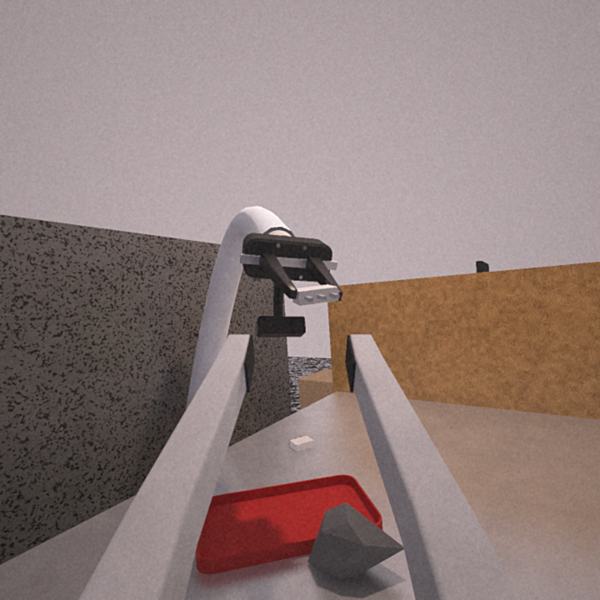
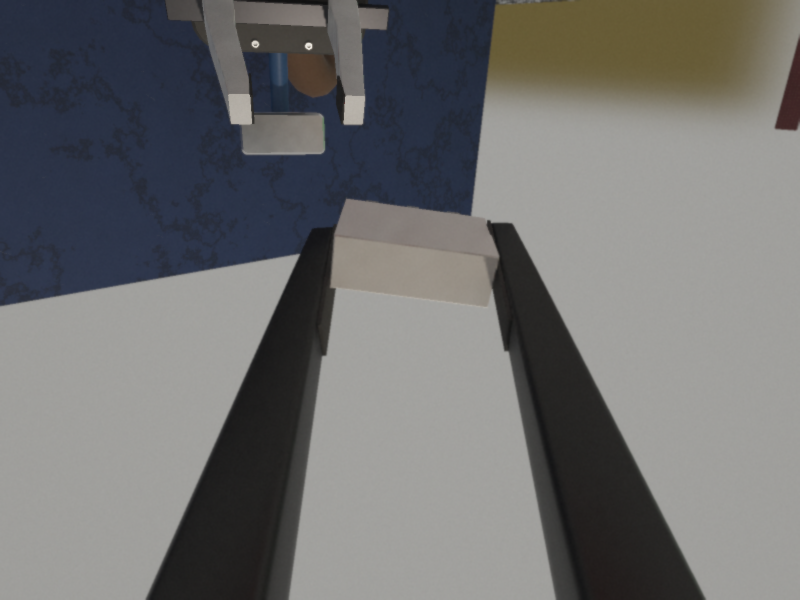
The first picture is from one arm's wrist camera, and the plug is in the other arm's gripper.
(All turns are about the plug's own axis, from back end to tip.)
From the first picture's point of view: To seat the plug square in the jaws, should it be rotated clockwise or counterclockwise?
Clockwise

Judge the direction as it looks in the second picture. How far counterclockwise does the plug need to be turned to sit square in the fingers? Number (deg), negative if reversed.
10
